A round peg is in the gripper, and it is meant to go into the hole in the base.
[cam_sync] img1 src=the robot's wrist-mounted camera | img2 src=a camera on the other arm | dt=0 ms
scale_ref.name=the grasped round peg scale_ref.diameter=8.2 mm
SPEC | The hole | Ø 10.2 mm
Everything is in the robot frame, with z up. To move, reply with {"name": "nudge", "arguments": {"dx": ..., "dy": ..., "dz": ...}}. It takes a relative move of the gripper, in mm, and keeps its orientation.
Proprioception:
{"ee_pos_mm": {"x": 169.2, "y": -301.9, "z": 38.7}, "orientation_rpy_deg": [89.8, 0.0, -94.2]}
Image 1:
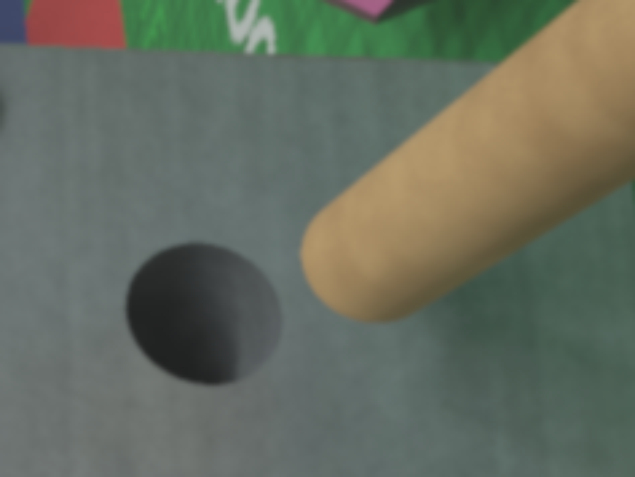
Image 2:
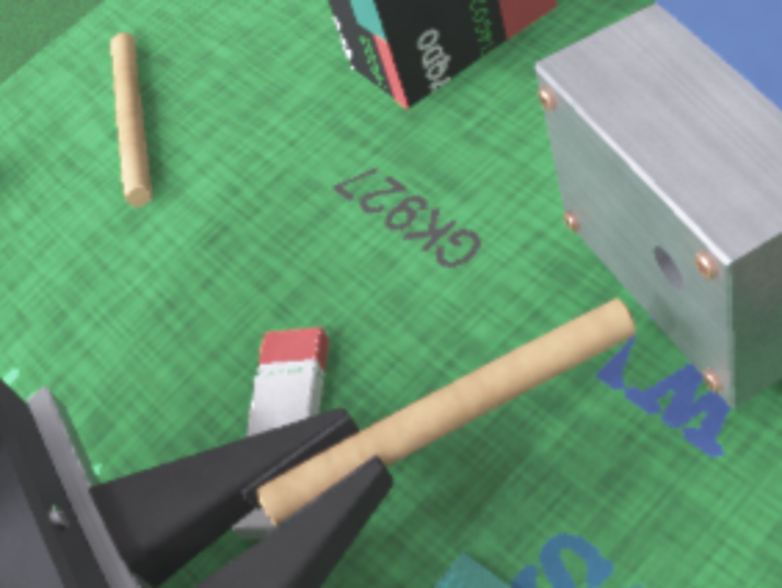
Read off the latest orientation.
[89.8, 0.0, -94.2]
